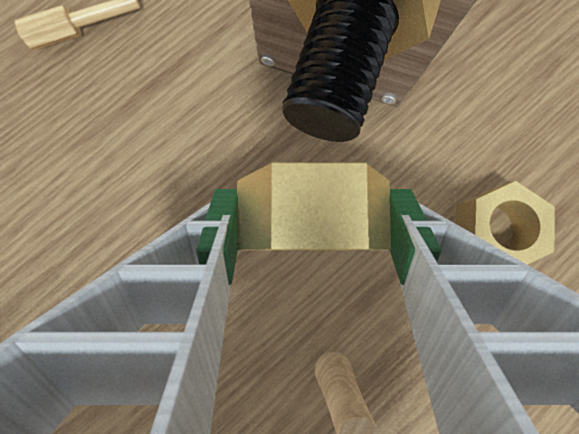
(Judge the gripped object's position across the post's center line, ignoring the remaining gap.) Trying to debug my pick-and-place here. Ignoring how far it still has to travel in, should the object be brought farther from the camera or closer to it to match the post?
Closer

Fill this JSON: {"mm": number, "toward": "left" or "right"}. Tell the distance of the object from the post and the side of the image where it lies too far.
{"mm": 2.8, "toward": "right"}

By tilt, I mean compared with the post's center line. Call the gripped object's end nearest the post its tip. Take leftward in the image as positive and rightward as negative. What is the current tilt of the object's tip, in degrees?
19°
